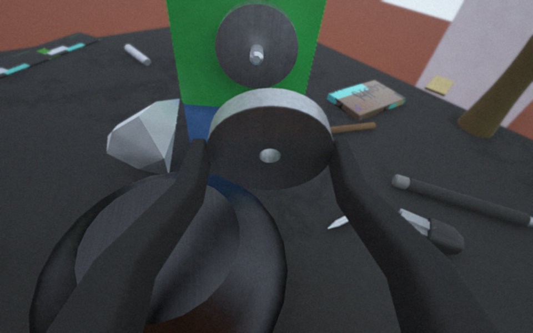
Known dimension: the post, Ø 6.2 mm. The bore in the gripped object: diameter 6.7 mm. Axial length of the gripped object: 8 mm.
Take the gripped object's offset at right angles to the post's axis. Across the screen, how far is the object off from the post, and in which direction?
5.4 mm to the right
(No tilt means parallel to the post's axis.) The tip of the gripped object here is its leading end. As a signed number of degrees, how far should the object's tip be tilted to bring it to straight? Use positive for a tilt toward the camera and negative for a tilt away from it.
-5°
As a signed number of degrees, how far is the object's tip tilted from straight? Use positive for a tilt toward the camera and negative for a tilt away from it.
+5°
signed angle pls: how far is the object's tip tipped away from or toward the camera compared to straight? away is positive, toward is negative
-5°
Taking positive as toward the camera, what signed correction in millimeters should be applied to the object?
+6.5 mm
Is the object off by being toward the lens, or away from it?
Away from the lens, 6.5 mm.
